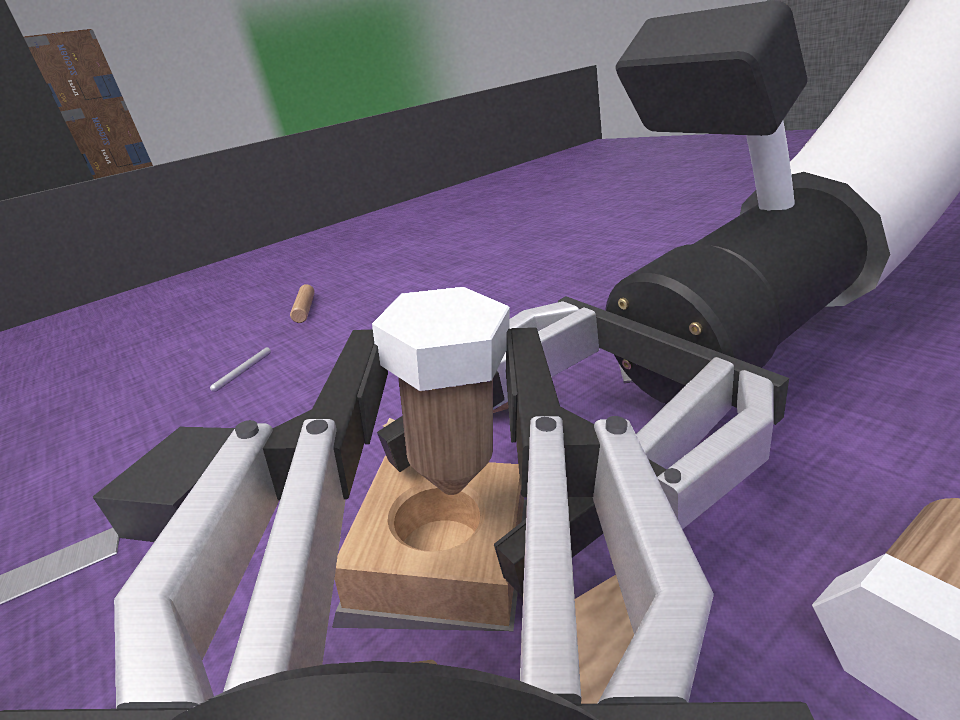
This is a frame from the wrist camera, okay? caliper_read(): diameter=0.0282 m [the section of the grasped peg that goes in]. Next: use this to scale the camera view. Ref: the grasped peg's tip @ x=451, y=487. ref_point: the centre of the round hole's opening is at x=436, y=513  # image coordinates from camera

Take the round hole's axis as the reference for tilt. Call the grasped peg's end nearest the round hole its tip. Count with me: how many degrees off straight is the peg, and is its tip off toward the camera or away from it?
3 degrees, away from the camera.

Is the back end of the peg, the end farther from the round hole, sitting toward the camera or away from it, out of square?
Toward the camera

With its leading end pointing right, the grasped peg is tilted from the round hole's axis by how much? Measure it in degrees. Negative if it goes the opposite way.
-1

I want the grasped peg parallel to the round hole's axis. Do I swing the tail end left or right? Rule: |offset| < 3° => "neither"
neither

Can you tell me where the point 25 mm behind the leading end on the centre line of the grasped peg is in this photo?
x=448, y=430

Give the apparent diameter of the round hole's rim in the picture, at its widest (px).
87

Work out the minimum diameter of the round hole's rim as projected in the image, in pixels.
62

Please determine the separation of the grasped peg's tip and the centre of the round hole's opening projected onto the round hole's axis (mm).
11.0

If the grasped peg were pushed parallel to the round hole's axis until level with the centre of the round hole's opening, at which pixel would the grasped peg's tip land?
x=454, y=511
